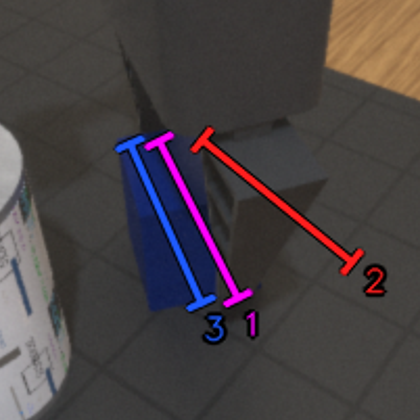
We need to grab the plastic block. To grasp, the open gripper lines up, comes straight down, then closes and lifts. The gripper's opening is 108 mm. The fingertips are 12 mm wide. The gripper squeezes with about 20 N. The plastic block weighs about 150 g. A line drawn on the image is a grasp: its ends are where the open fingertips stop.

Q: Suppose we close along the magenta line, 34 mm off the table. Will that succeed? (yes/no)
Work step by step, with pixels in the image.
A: Open fingertips: (159, 141) and (237, 298)
Way in: clear.
The fingers overlap it by 27 mm from their tips.
Width at the pads: 52 mm
Once gripped, the pads press on it about 5° from head-on.
Weight: about 150 g
Center of mass: (190, 215), 2 mm horizontally from the middle of where it's gripped
The pads can hold that.
Answer: yes
